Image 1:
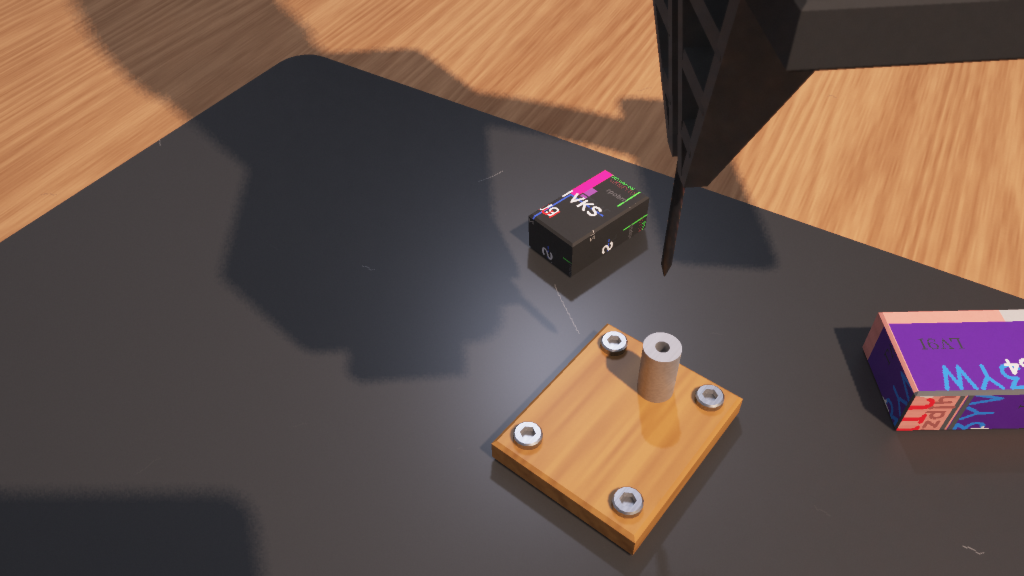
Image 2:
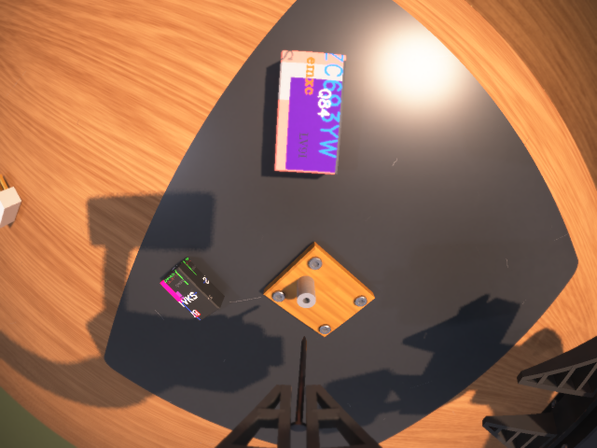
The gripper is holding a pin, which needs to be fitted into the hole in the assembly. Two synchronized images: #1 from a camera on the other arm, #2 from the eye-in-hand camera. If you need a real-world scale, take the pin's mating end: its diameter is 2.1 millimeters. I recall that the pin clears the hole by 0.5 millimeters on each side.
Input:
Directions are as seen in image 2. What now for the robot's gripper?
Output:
Tilt the pin's rear end 3 degrees right, pivoting on its tip. Shift the pin 1 mm right and 2 mm closer to the camera. Then slide it straight in.
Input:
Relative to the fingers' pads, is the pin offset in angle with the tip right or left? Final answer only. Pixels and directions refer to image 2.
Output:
right
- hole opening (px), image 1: [662, 347]
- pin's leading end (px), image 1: [664, 275]
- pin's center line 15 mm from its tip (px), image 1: [674, 213]
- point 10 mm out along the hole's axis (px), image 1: [668, 314]
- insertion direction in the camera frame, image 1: [0.02, 0.70, 0.72]
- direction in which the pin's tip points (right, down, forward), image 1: [0.00, 0.74, 0.68]
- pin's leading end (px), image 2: [304, 336]
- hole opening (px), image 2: [306, 300]
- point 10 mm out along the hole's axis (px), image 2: [307, 315]
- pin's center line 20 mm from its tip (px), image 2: [301, 378]
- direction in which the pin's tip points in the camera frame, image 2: [0.06, -0.33, 0.94]
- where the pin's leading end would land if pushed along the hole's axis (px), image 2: [303, 303]
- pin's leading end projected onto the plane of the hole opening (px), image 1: [653, 343]
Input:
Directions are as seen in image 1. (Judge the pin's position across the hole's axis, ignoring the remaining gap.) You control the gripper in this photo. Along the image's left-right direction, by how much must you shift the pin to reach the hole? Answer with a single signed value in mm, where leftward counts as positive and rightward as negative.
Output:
-2 mm
